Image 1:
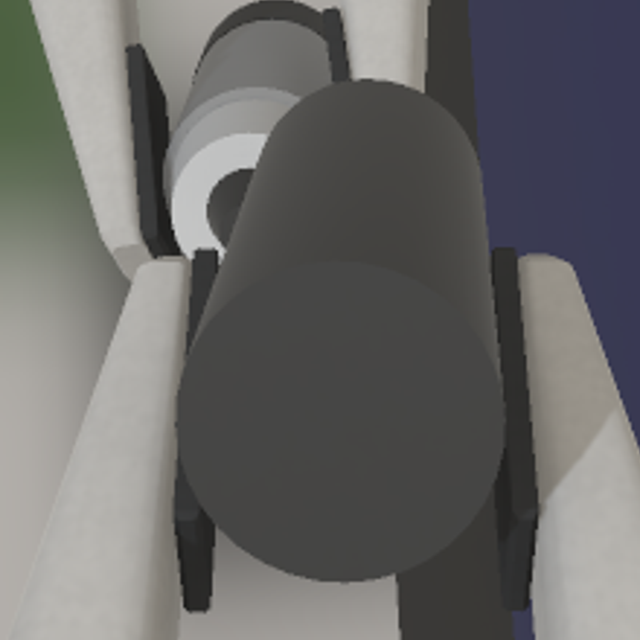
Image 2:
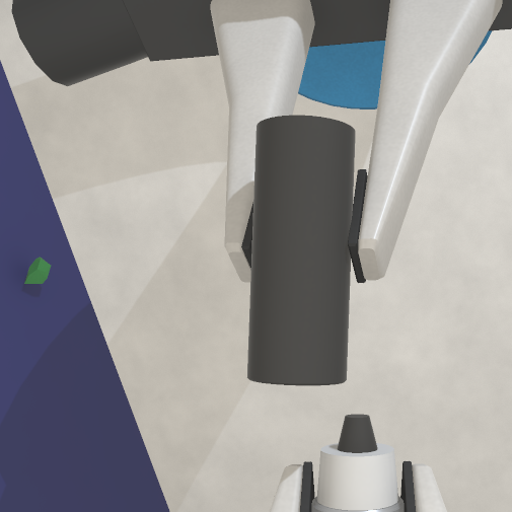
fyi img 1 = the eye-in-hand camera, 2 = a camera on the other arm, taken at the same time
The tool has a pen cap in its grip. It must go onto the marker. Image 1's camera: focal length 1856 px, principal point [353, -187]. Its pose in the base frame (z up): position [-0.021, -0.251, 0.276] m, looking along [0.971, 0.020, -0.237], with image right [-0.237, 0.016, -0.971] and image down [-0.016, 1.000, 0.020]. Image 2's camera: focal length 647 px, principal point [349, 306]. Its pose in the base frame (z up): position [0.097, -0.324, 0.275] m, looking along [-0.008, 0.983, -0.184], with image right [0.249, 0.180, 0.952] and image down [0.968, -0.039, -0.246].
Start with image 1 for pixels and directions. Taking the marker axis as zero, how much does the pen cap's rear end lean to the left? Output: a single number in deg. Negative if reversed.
2.5

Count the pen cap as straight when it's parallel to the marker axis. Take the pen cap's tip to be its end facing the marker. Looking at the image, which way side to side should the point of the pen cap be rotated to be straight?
Left

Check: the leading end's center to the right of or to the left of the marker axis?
Right

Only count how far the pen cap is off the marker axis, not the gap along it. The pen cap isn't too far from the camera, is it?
No, it isn't.

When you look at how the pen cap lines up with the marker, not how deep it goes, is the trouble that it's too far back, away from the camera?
No

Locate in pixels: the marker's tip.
[246, 232]

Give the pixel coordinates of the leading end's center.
[368, 190]

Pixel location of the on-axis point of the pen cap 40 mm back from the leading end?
[340, 415]

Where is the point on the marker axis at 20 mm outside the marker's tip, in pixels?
[228, 328]

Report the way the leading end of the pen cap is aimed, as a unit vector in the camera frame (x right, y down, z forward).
[0.04, -0.07, 1.00]

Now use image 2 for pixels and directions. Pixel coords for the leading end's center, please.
[297, 380]

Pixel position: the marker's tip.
[357, 415]

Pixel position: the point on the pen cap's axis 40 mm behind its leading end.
[306, 135]

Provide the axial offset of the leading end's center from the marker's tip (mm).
6.3 mm

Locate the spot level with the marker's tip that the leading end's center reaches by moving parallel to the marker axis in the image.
[297, 419]

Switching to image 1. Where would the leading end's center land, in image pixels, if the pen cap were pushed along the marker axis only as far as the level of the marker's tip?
[367, 166]

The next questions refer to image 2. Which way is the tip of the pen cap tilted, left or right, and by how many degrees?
Left, 2.4 degrees

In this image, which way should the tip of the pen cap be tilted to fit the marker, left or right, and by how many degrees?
Right, 2.4 degrees
